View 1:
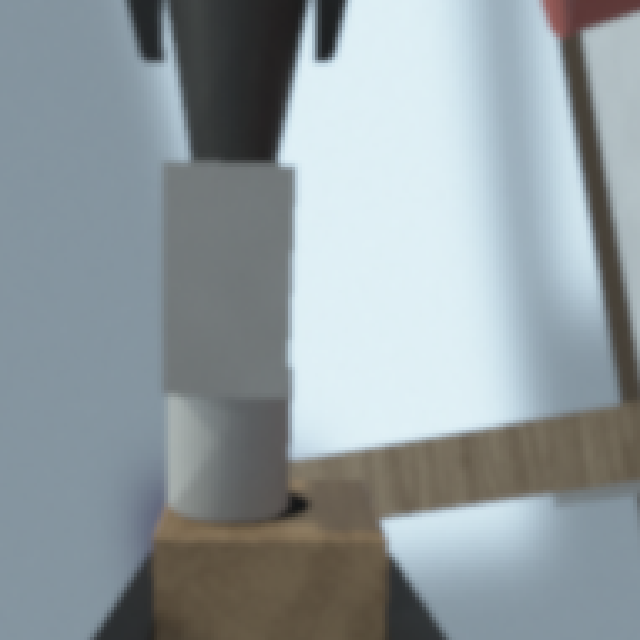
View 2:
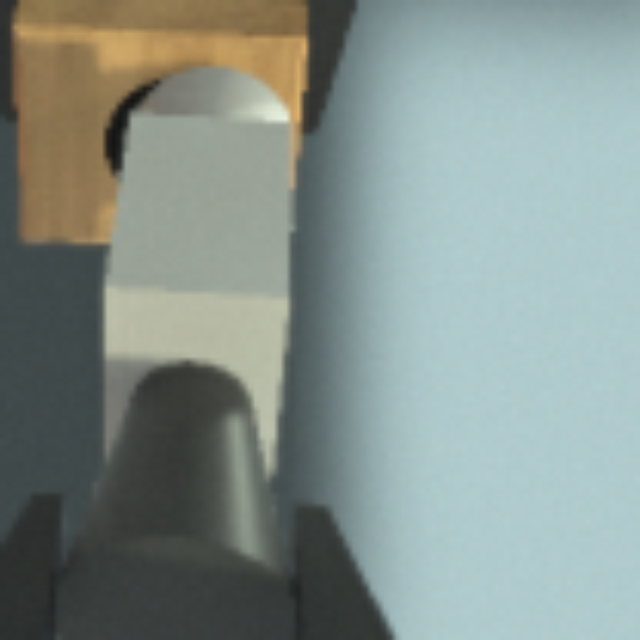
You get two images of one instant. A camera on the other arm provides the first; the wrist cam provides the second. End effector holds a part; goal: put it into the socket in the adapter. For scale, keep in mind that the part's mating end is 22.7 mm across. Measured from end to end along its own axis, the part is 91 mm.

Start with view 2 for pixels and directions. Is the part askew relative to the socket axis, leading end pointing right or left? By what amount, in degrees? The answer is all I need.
2° right
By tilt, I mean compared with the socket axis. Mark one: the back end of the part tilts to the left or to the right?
left
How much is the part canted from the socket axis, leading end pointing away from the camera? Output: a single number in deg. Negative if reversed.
-1
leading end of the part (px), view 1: [227, 505]
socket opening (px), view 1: [249, 503]
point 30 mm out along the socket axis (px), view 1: [249, 346]
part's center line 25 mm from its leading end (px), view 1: [230, 373]
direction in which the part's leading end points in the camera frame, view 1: [-0.03, 0.96, 0.27]
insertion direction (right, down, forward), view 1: [0.00, 0.96, 0.29]
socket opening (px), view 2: [184, 146]
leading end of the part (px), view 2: [213, 132]
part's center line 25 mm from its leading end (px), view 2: [204, 235]
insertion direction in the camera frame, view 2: [0.04, -0.68, 0.73]
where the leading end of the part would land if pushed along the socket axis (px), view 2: [213, 130]
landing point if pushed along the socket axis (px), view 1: [227, 508]
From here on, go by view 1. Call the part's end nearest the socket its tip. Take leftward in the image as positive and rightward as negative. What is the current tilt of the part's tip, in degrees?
2°
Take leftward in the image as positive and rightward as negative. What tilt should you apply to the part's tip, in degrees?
-2°
